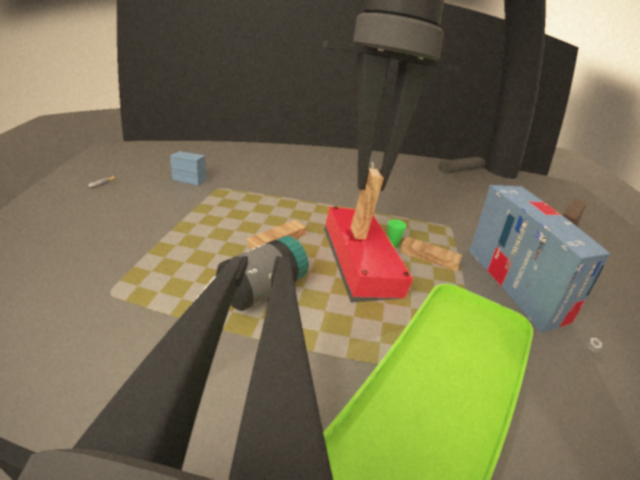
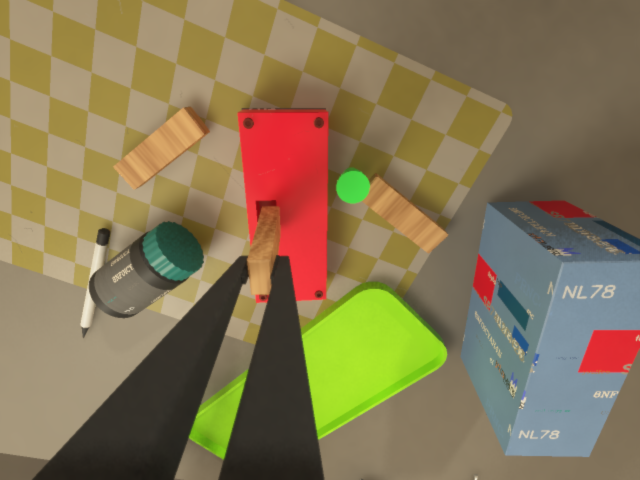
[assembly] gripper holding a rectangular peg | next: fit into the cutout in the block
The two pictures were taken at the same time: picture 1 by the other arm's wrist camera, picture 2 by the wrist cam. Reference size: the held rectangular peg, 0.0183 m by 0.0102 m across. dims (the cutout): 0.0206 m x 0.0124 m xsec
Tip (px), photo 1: (357, 234)
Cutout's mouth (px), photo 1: (353, 235)
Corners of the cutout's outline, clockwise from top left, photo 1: (345, 229), (357, 230), (362, 242), (350, 240)
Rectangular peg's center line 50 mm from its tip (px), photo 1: (370, 187)
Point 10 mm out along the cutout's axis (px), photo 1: (356, 226)
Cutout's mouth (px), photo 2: (266, 216)
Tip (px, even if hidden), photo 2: (271, 219)
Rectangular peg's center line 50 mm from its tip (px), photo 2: (263, 261)
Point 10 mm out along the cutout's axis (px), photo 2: (265, 222)
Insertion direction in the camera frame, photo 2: [-0.08, -0.42, 0.90]
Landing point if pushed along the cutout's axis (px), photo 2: (271, 218)
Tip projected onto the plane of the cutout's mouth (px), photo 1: (357, 236)

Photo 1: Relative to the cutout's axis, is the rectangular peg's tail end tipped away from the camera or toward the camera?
Toward

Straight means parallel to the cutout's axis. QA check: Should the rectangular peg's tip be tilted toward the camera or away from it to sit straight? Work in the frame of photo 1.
The tip should be tilted 3° toward the camera.

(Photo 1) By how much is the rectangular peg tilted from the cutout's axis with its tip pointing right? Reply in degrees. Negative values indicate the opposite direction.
1
